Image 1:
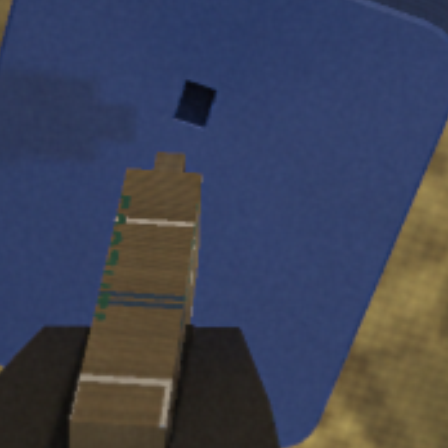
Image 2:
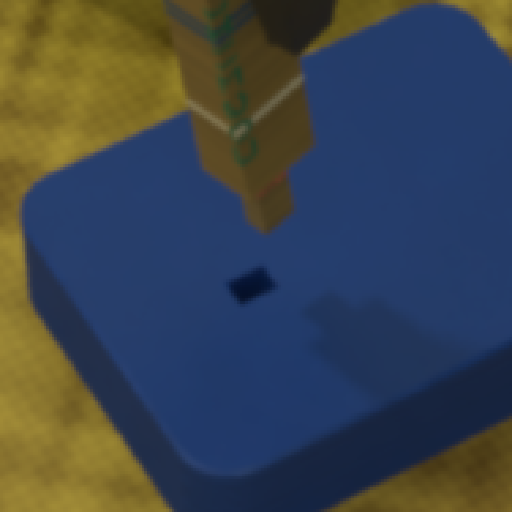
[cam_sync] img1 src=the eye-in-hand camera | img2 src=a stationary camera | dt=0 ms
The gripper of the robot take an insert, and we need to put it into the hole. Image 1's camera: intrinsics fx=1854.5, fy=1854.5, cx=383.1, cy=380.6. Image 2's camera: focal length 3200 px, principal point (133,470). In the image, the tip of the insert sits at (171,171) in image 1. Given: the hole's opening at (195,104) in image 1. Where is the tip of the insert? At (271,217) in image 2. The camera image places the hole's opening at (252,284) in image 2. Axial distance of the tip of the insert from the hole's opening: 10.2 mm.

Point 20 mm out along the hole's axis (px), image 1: (162,205)
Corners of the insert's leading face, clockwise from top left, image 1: (157,151), (186,153), (184,192), (156,190)
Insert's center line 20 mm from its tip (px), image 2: (245,91)
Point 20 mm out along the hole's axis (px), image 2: (250,163)
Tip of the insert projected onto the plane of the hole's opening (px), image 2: (271,277)
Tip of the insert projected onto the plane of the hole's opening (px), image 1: (187,122)

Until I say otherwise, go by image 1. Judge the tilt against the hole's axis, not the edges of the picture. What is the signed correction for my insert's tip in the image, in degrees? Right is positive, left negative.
4°

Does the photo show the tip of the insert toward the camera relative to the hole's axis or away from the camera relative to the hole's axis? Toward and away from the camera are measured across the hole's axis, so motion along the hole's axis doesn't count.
Away

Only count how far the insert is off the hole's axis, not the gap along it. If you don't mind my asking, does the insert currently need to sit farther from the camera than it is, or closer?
closer

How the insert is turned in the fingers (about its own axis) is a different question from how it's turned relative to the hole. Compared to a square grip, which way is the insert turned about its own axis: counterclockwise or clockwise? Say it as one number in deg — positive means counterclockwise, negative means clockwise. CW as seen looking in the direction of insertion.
-4

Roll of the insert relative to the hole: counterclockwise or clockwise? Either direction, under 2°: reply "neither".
Counterclockwise

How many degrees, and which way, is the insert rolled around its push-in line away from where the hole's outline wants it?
15° counterclockwise.

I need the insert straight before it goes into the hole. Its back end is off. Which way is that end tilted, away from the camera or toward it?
Toward the camera.
